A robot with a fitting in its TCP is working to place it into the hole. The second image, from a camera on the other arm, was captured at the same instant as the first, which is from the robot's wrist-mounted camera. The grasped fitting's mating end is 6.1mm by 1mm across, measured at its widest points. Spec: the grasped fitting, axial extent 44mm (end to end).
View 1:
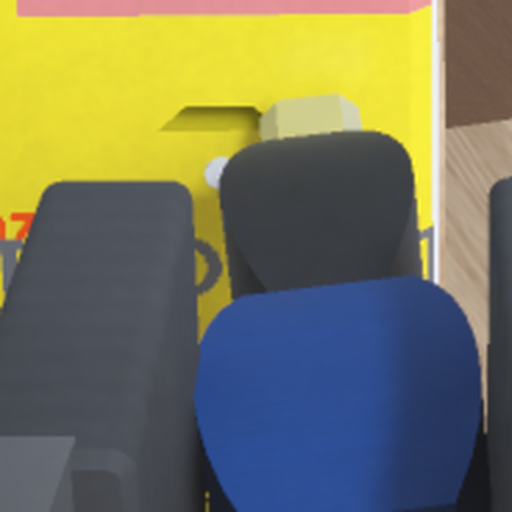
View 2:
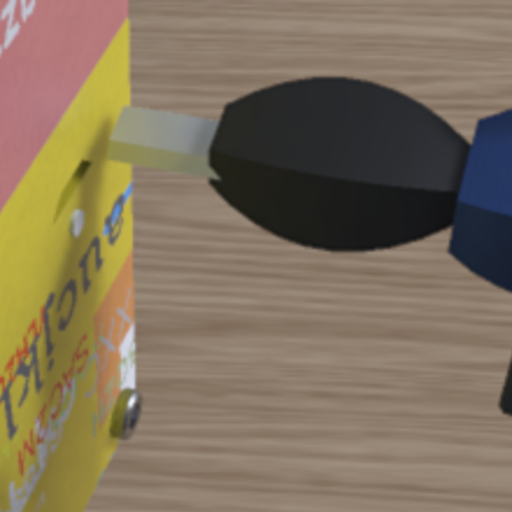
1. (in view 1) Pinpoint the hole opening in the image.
(219, 118)
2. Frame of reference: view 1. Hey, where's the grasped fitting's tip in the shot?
(308, 104)
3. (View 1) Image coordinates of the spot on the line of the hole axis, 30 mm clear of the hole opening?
(166, 393)
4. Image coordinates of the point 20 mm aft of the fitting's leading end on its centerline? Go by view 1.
(325, 268)
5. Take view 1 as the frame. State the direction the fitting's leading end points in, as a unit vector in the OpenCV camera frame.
[-0.09, -0.30, 0.95]
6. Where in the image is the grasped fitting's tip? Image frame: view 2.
(116, 127)
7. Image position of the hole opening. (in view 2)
(71, 185)
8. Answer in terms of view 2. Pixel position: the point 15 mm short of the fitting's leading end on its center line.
(310, 160)
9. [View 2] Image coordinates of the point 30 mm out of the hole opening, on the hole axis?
(465, 283)
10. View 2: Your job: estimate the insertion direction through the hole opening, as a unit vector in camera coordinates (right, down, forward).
[-0.93, -0.29, 0.24]
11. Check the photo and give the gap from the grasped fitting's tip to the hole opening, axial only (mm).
1.4
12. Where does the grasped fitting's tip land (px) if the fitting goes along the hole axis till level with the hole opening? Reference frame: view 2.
(99, 123)
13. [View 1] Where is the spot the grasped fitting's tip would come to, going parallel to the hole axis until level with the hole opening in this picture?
(309, 94)
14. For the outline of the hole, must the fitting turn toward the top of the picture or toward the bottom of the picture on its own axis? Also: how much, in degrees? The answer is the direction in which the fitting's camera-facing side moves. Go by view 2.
4° up
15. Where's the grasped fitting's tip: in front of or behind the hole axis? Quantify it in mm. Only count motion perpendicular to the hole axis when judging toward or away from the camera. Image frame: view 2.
3.1 mm behind
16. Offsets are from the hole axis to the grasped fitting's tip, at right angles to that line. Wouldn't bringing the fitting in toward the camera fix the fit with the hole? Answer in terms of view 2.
Yes
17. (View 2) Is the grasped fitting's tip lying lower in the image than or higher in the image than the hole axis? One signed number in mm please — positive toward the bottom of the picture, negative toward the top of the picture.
-4.9
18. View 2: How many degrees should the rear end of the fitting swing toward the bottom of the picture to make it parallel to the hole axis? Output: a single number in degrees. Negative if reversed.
3
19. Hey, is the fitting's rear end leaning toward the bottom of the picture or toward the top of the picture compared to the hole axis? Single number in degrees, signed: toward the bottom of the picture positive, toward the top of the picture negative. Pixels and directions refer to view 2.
-3
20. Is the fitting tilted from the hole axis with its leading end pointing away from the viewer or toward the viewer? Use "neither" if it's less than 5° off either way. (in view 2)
neither
